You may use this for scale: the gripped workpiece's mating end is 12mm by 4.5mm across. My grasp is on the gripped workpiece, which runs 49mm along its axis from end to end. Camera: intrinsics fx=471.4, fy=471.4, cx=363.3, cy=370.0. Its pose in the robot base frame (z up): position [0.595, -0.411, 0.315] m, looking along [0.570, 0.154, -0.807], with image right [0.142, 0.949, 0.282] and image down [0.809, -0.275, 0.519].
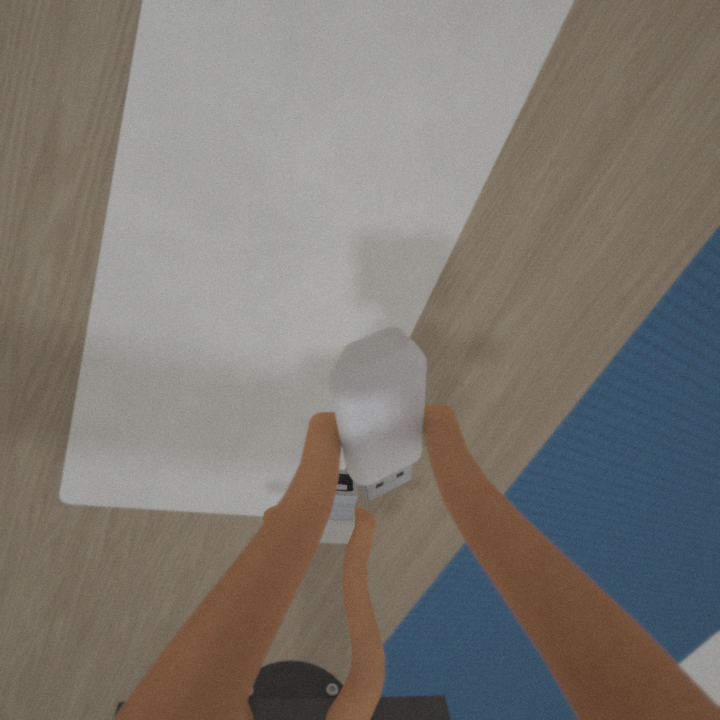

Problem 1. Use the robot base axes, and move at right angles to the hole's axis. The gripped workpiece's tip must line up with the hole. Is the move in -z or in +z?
-z
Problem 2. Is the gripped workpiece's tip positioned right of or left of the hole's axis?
Right
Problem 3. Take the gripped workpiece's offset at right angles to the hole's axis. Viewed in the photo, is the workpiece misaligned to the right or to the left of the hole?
Right
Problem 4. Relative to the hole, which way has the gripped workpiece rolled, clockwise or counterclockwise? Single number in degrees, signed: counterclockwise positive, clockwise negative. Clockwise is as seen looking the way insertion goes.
25
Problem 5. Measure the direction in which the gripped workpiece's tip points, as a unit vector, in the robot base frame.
[0.96, 0.01, -0.28]
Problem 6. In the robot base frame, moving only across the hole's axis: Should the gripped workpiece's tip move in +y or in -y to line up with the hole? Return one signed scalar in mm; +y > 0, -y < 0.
-10.5
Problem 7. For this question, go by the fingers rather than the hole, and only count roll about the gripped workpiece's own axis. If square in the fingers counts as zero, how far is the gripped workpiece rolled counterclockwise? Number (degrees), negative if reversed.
25
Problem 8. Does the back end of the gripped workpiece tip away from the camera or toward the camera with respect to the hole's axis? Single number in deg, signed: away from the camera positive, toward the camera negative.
-8
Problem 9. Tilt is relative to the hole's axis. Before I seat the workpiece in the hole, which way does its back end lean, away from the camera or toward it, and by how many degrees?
Toward the camera, by 8 degrees.
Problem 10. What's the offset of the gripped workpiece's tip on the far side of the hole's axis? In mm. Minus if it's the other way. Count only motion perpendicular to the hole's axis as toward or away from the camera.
-0.4
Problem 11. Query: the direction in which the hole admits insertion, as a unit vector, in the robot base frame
[0.93, -0.25, -0.29]
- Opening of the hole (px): (329, 481)
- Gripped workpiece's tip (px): (385, 482)
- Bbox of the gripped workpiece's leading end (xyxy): [359, 464, 412, 501]
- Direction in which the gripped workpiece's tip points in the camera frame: [0.07, 0.63, 0.78]
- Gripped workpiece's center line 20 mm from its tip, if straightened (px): (406, 435)
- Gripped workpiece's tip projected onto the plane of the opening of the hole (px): (378, 500)
